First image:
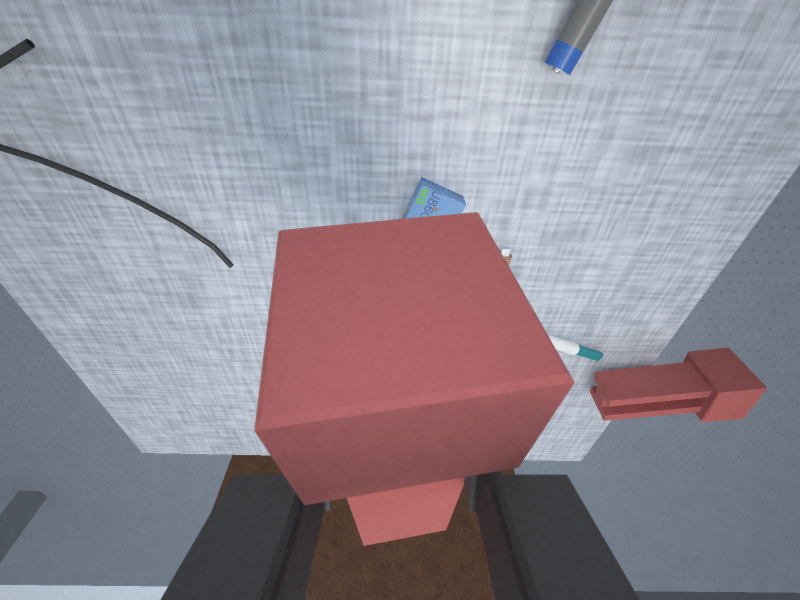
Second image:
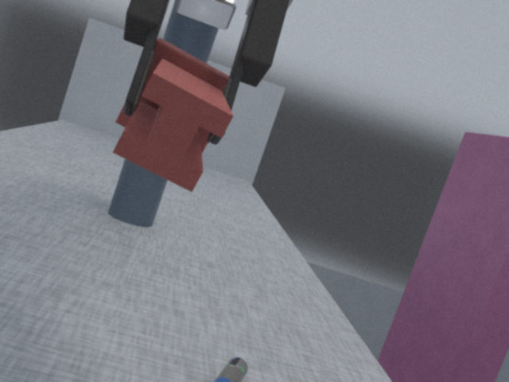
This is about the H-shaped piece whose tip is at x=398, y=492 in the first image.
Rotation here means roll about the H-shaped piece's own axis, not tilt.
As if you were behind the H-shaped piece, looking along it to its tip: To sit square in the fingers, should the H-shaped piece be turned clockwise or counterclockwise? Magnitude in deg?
Clockwise, 9°
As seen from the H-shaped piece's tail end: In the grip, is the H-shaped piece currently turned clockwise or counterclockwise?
Counterclockwise
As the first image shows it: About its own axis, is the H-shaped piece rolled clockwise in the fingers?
No
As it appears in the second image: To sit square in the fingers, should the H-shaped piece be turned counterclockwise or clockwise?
Counterclockwise
